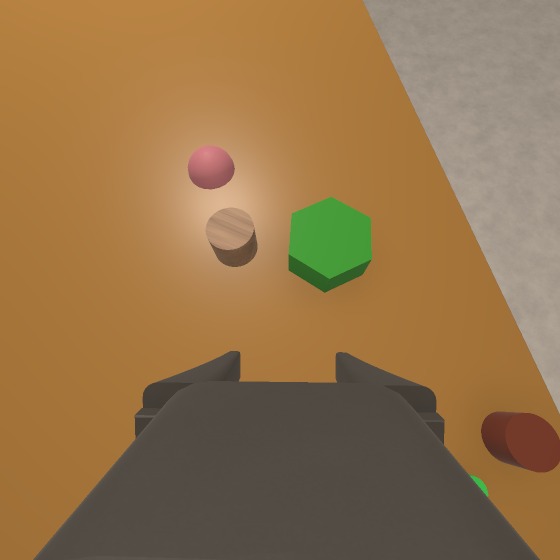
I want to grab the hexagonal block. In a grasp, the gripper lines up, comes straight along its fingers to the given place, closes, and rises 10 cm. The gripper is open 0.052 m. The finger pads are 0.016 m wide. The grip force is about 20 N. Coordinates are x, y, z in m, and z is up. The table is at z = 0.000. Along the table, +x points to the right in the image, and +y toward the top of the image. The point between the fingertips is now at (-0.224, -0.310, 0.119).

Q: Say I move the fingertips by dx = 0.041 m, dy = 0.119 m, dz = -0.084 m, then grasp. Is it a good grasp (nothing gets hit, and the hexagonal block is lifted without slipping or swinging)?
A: No.
